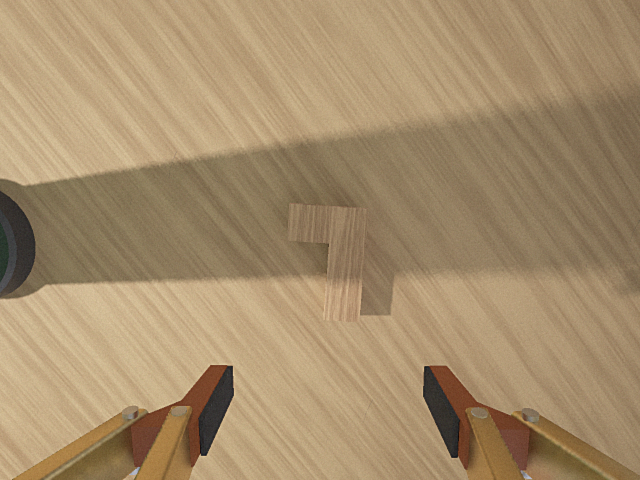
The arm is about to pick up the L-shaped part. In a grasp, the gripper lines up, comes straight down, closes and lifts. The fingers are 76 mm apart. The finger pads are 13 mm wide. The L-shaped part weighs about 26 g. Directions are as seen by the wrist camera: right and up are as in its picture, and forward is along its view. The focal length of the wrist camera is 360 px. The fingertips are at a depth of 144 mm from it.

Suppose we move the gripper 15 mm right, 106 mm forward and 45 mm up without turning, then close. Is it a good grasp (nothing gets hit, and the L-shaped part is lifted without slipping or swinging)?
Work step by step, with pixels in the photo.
Open fingertips: (292, 257) and (401, 256)
Their height above the table: 20 mm
Way in: clear.
Between the pads: nothing. They close 5 mm short of it.
Answer: No
